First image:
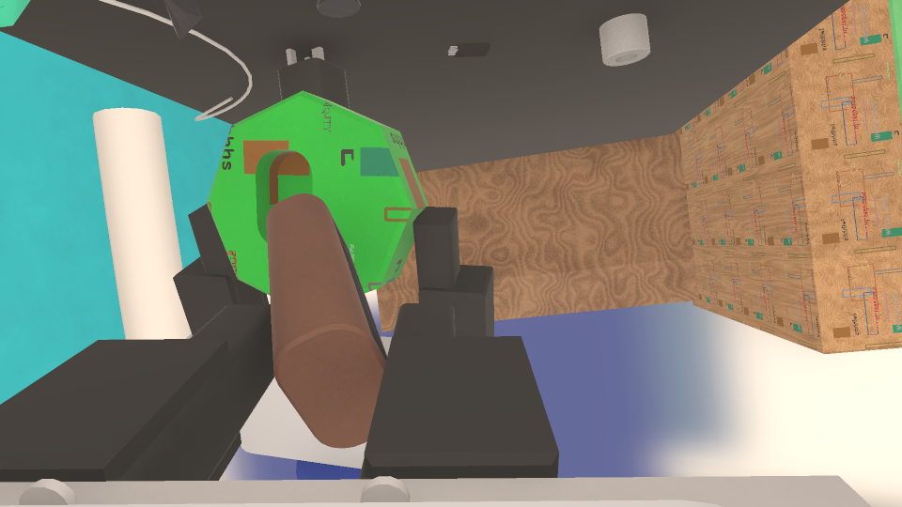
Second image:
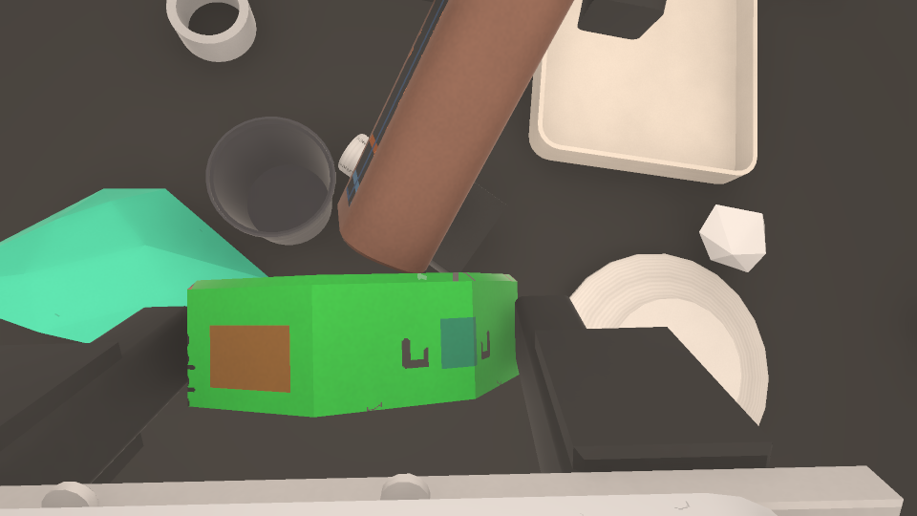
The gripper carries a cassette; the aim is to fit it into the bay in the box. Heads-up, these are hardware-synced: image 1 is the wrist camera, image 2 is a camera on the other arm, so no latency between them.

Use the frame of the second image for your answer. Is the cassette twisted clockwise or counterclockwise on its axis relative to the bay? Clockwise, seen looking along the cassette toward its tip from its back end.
counterclockwise
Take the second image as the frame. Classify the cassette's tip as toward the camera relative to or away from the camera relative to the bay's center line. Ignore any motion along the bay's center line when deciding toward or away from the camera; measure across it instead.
toward
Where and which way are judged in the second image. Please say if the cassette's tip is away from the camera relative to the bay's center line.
no
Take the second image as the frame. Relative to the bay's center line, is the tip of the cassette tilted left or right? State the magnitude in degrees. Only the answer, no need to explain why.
25° left
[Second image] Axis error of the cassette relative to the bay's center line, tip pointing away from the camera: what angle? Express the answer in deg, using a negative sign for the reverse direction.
27
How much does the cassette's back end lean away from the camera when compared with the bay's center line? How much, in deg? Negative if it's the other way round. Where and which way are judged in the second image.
-27
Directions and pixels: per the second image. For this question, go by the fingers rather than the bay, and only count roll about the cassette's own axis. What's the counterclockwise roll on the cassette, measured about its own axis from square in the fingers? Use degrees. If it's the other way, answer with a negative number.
18
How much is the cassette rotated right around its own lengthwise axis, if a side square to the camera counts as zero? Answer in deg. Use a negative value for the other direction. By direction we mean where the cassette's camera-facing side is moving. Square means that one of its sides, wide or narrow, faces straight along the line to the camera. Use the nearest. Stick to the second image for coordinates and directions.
15
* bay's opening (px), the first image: x=284, y=199
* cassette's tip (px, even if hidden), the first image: x=309, y=239
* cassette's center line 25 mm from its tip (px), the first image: x=318, y=279
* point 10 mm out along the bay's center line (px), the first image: x=266, y=200
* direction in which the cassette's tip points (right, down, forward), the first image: [-0.31, -0.44, 0.84]
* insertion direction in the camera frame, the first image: [0.21, -0.13, 0.97]
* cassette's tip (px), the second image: x=378, y=237
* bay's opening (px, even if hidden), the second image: x=331, y=279
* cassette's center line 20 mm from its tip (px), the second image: x=423, y=149
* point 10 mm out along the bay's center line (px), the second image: x=330, y=235
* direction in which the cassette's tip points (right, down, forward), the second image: [-0.47, 0.84, 0.28]
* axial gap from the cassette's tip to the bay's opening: 8.1 mm
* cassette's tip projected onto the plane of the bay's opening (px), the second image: x=379, y=276
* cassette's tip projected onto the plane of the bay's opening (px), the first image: x=321, y=237
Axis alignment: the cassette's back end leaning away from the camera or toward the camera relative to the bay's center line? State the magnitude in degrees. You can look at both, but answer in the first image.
29° toward
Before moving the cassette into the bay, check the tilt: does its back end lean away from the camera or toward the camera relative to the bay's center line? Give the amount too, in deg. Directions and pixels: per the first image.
29° toward
